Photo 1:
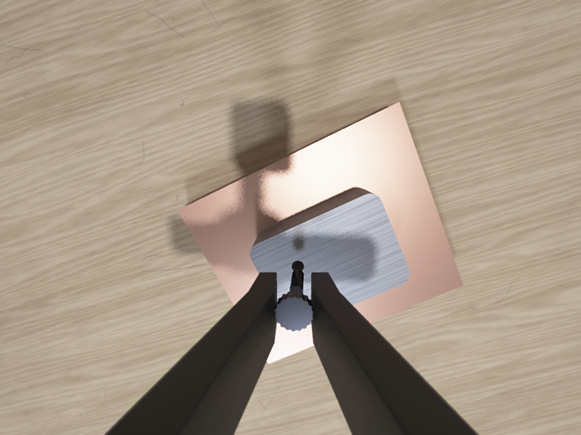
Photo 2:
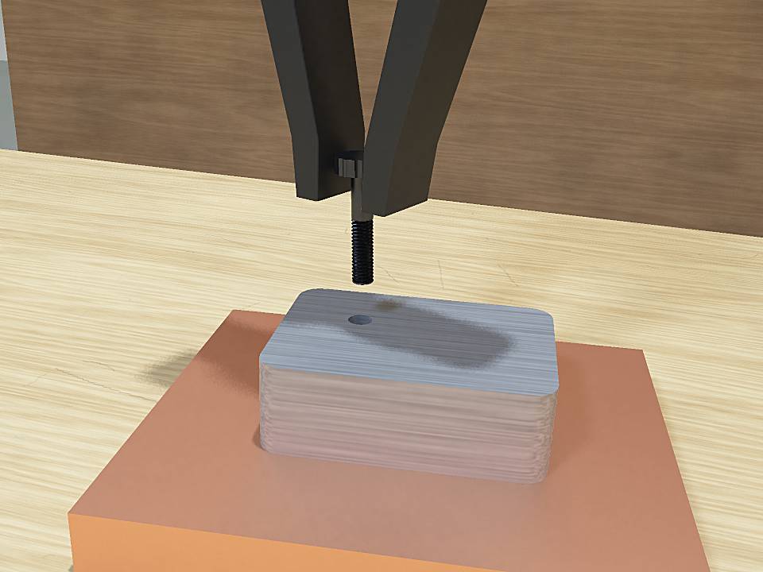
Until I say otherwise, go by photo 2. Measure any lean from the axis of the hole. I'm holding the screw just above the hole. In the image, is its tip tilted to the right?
Yes

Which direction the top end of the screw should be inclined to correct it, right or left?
It should be inclined to the right.

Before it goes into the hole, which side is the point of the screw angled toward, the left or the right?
It's angled toward the right.

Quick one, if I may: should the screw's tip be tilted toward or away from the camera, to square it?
Away

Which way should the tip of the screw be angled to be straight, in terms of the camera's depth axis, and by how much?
Away from the camera, 1.8°
